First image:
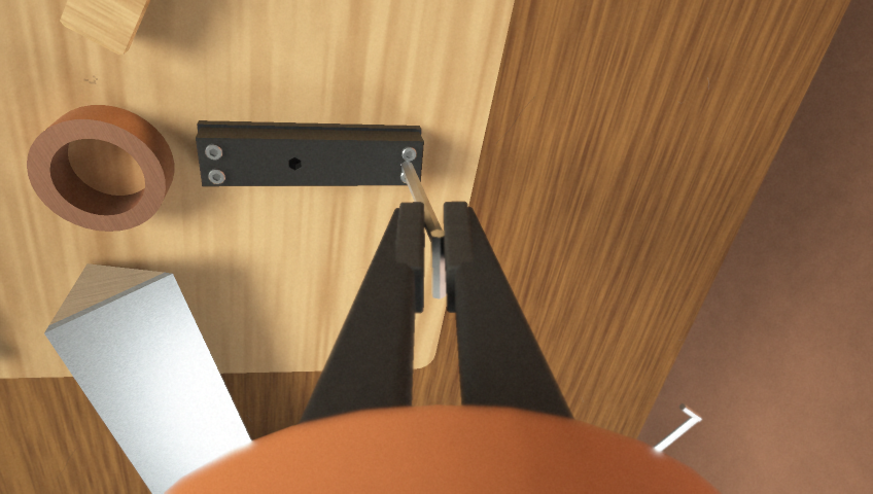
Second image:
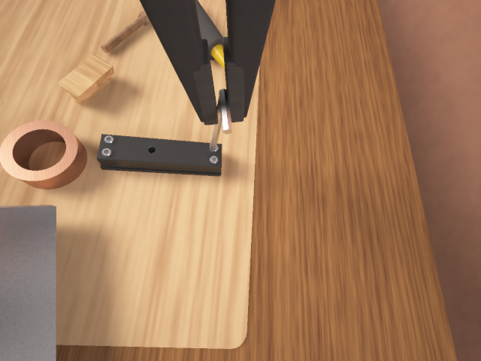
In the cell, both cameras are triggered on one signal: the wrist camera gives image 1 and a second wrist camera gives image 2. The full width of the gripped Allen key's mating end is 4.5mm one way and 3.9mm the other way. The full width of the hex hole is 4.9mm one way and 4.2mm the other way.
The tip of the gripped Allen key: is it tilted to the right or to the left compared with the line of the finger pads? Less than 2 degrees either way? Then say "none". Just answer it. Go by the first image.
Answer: left
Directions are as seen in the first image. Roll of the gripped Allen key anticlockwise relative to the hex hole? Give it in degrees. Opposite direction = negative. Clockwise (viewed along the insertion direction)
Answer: 6
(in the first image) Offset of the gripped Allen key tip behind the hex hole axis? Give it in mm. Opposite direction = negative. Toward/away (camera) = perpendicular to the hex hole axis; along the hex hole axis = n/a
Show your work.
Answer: The first image: tip at (406, 166), hex hole at (295, 163)
The second image: tip at (212, 149), hex hole at (151, 149)
Let g be the gap along the axis, d the offset away from the first image's camera, and s the offset to the right in the first image
s ≈ 38.4 mm
In the first image it looks -1.6 mm out along the axis: 0.38 g + 0.89 d - 0.24 s = -1.6
In the second image it looks -8.5 mm out along the axis: 0.46 g - 0.88 d - 0.13 s = -8.5
Solving: g = 4.8 mm, d = 6.5 mm
Answer: 6.5
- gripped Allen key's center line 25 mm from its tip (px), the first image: (419, 195)
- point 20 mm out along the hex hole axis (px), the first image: (294, 187)
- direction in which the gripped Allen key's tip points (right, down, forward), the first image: [-0.22, -0.50, 0.84]
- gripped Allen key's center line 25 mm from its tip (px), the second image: (216, 129)
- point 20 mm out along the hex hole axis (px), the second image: (147, 134)
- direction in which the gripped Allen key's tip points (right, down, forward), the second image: [-0.19, 0.33, 0.92]
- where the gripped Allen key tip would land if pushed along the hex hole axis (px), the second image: (211, 152)
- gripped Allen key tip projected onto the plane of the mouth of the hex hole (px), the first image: (404, 161)
